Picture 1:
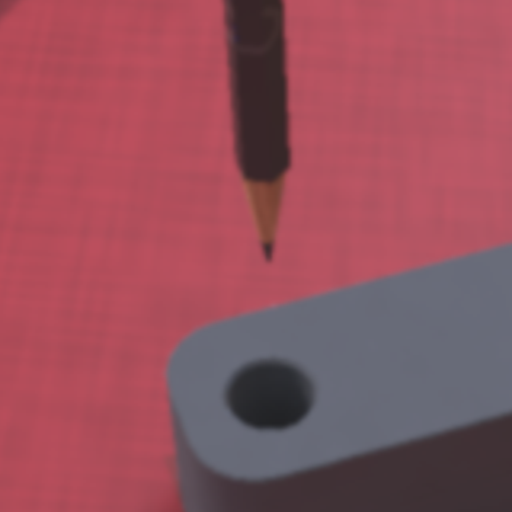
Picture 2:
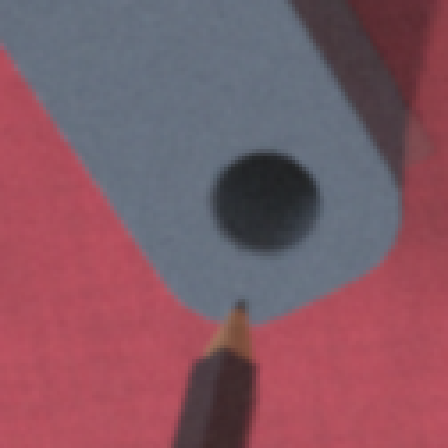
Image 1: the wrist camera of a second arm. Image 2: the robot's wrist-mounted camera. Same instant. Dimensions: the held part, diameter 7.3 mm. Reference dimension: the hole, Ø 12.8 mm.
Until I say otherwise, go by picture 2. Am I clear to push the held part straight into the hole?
Yes. It's lined up and straight, so slide it straight in.
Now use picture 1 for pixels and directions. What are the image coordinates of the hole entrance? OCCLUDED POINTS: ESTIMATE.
(271, 393)
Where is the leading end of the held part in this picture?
(268, 259)
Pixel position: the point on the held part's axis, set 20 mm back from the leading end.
(262, 148)
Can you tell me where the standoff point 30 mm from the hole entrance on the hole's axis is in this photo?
(262, 247)
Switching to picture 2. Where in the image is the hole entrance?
(267, 203)
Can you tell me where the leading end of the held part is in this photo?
(242, 301)
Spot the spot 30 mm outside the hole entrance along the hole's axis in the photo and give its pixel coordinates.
(243, 318)
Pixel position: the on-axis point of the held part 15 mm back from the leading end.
(227, 368)
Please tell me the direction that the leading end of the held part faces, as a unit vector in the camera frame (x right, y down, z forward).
[0.02, -0.50, 0.86]
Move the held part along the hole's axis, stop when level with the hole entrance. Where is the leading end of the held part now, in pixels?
(264, 198)
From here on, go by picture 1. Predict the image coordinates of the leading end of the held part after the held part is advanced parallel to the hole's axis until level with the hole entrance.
(276, 392)
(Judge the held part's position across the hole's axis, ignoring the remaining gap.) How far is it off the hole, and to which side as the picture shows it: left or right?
0.7 mm to the right
